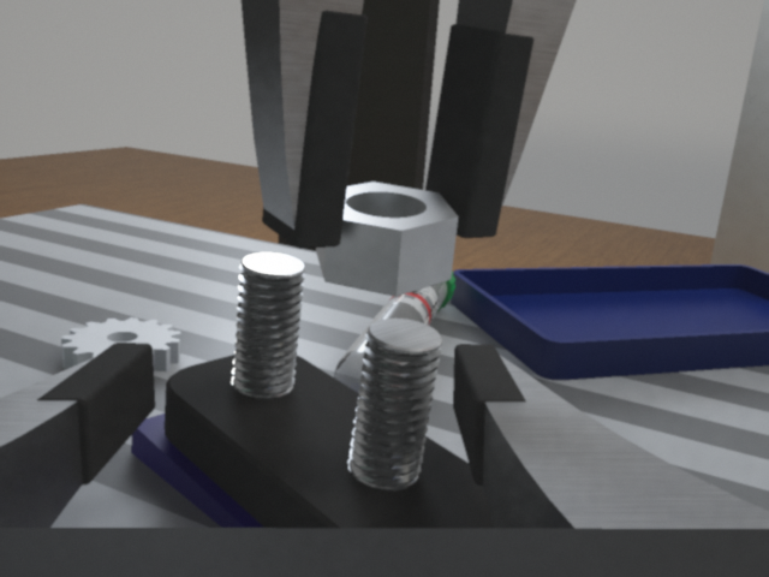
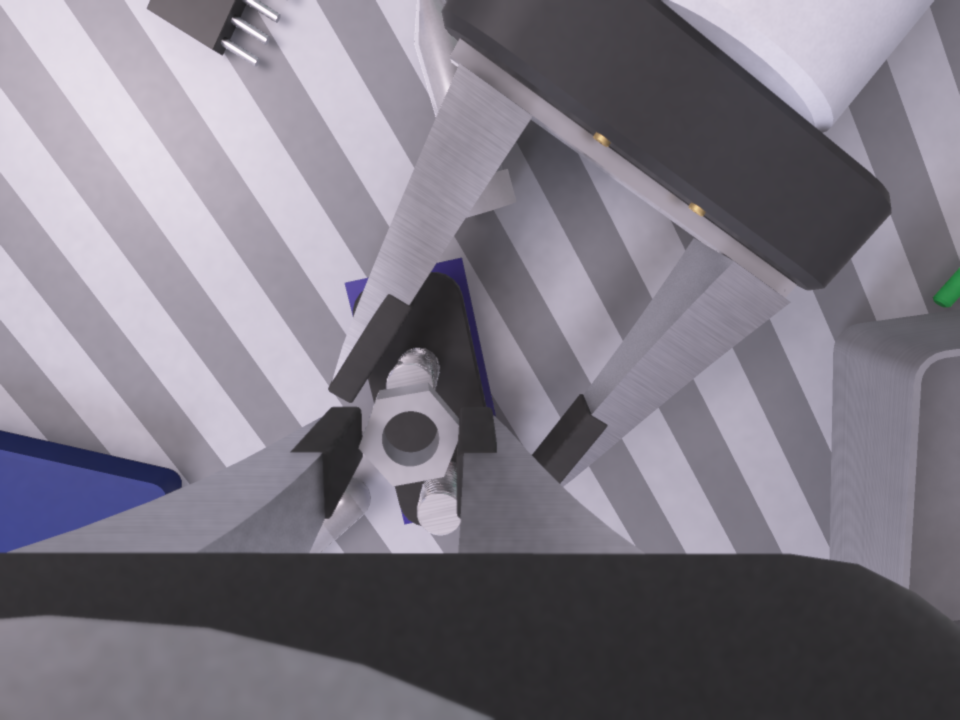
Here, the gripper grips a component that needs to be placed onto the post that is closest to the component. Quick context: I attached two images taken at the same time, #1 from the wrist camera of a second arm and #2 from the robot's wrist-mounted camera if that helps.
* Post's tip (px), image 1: (405, 332)
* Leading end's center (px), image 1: (381, 266)
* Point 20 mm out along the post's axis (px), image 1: (420, 239)
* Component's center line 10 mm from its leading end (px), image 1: (385, 221)
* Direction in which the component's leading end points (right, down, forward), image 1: [-0.07, 0.91, 0.42]
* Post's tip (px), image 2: (410, 387)
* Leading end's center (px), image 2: (410, 426)
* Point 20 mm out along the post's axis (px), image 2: (403, 402)
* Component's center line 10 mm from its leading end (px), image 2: (410, 435)
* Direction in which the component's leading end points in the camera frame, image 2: [-0.10, -0.15, 0.98]
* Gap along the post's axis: 10.7 mm
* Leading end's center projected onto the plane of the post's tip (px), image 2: (414, 417)
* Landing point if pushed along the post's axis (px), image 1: (375, 314)
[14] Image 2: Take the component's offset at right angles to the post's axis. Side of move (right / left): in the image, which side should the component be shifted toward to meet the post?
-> Left
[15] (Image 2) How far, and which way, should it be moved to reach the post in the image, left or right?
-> 1.1 mm left
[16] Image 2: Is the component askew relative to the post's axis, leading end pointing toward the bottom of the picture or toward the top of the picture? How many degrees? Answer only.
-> 1 degree down
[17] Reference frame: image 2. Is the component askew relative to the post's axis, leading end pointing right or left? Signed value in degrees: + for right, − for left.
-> -5
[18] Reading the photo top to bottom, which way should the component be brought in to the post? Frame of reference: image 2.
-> Toward the top
